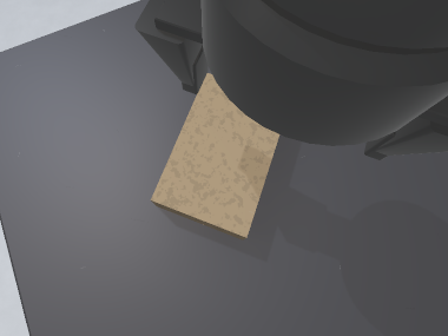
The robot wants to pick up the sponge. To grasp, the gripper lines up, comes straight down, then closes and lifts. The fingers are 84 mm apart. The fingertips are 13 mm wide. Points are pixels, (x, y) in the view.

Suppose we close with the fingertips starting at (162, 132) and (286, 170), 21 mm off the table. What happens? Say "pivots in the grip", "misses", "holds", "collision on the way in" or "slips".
holds
